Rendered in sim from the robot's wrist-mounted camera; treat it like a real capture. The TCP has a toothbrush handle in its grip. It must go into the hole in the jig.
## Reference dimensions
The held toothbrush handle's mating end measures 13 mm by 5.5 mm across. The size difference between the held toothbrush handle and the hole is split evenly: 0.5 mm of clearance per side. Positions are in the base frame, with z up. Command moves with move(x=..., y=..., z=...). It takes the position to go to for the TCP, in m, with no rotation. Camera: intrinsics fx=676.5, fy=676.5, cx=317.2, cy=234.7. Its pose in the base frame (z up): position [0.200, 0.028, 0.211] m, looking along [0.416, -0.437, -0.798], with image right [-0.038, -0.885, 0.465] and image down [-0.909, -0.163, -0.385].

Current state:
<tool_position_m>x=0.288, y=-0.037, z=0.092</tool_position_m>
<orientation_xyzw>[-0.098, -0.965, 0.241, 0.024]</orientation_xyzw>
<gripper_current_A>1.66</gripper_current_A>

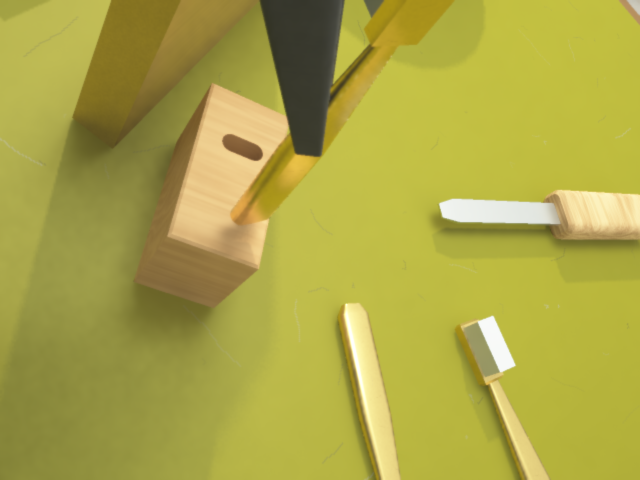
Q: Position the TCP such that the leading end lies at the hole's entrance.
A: move(x=0.315, y=-0.037, z=0.088)
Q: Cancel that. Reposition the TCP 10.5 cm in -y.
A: move(x=0.288, y=-0.142, z=0.092)
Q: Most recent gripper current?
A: 1.66 A
